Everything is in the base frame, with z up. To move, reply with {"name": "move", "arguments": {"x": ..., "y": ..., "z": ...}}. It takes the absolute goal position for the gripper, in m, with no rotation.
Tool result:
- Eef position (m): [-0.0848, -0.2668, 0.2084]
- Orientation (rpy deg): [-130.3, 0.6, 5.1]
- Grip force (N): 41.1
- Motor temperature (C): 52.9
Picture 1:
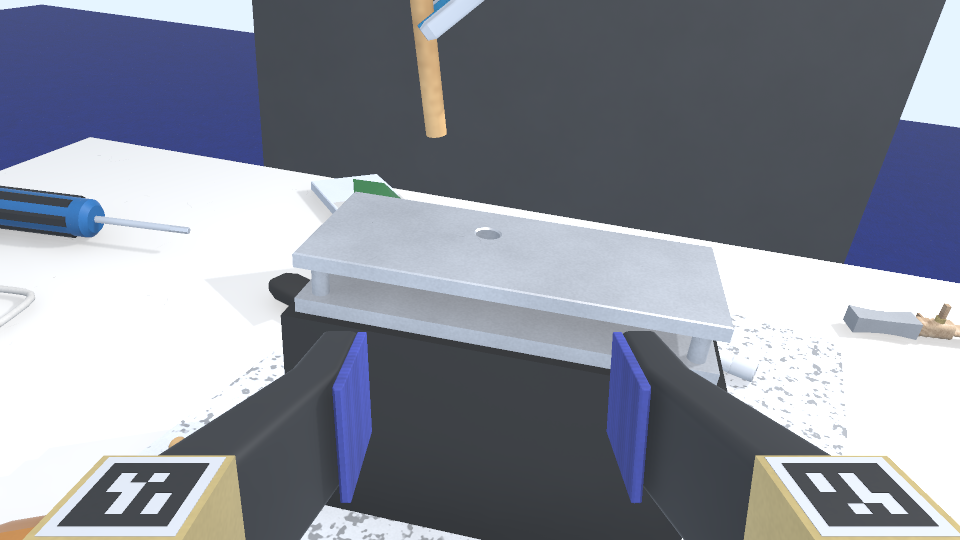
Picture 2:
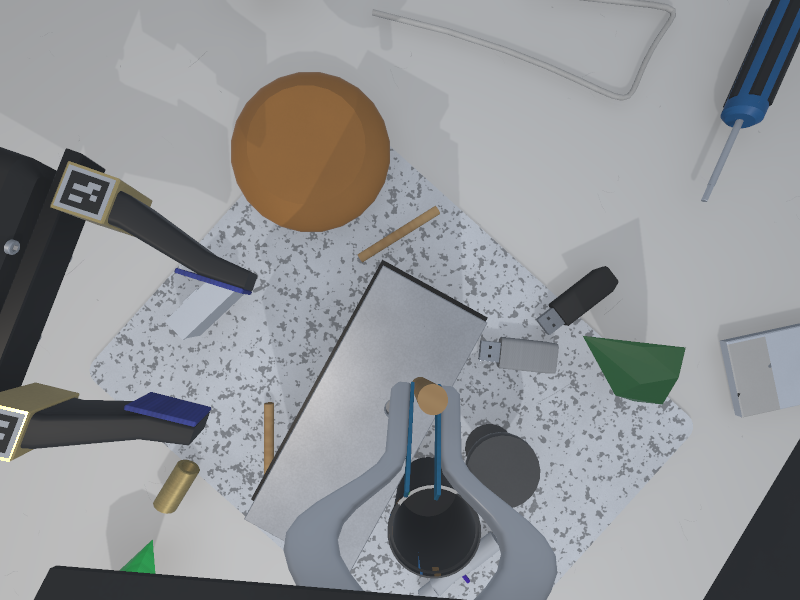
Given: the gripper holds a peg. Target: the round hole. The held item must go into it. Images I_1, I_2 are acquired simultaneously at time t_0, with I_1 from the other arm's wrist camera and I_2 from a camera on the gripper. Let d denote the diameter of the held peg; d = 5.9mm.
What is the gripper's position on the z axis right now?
0.2084 m

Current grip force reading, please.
41.1 N
